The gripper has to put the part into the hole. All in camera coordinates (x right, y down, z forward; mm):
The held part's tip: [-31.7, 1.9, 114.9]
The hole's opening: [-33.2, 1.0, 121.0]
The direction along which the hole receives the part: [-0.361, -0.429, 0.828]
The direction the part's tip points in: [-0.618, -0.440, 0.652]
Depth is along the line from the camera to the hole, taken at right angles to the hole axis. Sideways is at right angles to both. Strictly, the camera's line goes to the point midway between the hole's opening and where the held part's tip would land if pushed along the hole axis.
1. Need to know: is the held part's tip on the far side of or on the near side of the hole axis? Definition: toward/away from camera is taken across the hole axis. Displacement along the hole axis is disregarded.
near side

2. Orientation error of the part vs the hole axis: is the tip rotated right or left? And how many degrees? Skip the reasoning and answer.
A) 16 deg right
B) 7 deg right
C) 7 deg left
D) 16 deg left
D

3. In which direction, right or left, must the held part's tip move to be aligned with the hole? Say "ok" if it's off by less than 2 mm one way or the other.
ok

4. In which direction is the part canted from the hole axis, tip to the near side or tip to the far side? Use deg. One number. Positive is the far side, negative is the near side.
-8
